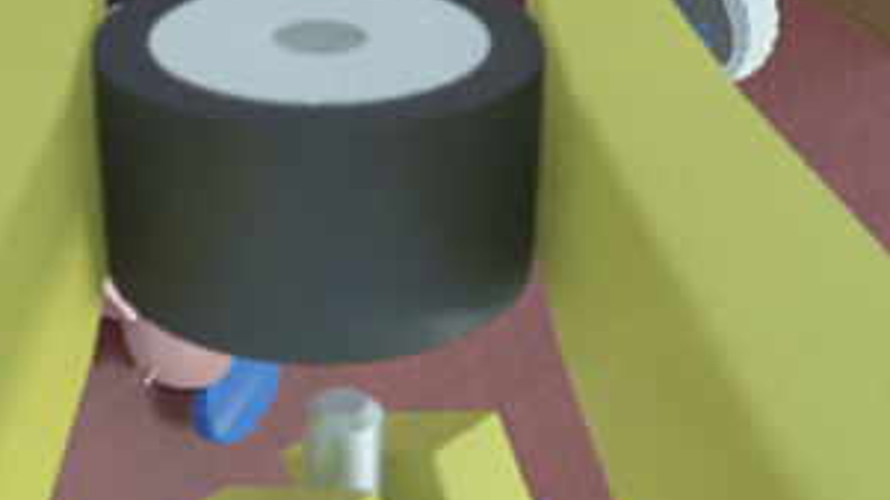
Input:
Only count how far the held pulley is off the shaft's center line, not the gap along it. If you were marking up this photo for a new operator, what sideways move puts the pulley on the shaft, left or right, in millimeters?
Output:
Right, 1.5 mm

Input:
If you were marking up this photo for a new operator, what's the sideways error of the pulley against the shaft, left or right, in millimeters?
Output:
Left, 1.5 mm

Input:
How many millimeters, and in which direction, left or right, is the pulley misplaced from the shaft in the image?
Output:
1.5 mm, left

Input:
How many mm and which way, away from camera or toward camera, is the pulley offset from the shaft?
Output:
3.5 mm toward the camera.

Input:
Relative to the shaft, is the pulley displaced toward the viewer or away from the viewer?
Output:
Toward the viewer
